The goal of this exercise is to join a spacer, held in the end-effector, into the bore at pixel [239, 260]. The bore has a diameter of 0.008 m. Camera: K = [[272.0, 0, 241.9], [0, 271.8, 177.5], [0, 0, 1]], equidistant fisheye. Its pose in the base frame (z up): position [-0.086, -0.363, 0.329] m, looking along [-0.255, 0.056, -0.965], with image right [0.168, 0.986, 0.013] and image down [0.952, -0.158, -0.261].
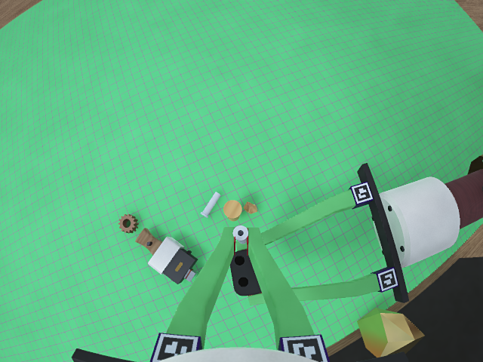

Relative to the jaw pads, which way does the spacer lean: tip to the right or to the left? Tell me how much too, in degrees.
Right, 3 deg
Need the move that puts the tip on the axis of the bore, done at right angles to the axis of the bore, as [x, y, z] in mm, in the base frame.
[16.3, -5.5, 1.5]
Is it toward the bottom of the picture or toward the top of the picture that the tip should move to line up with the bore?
Down
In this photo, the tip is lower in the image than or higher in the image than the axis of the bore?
Higher
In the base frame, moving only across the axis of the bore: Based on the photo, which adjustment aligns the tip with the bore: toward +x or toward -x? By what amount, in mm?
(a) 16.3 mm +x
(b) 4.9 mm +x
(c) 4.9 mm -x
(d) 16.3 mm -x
a
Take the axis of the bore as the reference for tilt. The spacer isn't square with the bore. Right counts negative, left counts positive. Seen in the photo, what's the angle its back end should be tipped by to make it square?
-3°
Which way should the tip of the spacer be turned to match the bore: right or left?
Left
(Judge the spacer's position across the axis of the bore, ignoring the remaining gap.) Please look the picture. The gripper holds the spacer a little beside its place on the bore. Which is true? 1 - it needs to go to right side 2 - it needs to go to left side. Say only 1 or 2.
2
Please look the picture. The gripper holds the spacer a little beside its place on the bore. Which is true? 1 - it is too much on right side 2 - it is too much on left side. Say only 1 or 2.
1
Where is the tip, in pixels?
(242, 239)
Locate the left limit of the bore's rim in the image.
(234, 260)
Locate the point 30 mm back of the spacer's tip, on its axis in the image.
(240, 233)
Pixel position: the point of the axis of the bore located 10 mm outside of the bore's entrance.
(239, 259)
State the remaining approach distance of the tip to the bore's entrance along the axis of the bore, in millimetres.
Can't tell exactly when looking along the axis: about 0 to 17 mm. A look from the side would help.
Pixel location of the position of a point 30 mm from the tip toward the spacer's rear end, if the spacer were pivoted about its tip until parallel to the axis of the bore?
(243, 233)
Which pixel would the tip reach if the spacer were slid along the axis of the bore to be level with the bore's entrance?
(242, 239)
